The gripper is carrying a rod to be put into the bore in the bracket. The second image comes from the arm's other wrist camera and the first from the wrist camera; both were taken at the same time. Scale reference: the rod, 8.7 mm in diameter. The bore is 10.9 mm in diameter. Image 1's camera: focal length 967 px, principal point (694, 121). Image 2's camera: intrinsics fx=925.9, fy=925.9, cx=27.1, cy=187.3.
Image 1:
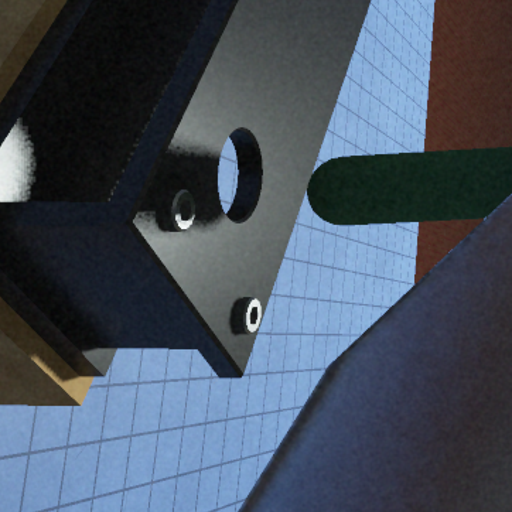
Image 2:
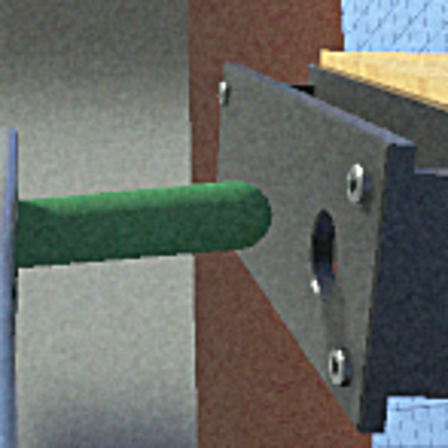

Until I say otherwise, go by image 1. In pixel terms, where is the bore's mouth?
(241, 175)
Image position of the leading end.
(311, 192)
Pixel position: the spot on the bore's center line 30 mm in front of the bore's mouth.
(490, 177)
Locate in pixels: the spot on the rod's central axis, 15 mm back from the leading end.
(428, 186)
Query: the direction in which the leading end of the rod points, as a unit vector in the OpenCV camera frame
[-0.99, 0.06, 0.09]
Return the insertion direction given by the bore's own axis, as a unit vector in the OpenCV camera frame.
[-1.00, -0.01, 0.00]
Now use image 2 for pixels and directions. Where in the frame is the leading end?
(270, 212)
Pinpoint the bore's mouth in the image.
(323, 254)
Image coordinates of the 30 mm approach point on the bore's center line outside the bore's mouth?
(83, 249)
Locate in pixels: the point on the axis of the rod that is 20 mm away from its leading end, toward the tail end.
(111, 226)
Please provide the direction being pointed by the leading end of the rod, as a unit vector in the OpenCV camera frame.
[1.00, -0.09, -0.04]
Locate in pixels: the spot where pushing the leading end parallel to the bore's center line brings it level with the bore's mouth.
(323, 213)
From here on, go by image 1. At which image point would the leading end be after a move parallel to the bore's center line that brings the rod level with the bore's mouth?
(258, 192)
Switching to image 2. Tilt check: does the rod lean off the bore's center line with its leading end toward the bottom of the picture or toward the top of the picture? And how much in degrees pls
6° up
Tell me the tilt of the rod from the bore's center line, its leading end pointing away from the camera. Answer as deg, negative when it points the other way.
-1
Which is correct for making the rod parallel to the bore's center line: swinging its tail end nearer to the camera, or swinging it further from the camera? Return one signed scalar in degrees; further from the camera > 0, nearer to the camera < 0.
-1
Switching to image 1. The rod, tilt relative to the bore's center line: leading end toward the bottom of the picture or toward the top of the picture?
Down
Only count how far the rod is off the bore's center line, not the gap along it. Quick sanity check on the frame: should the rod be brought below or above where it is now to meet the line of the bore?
Above
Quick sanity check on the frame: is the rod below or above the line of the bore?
Below
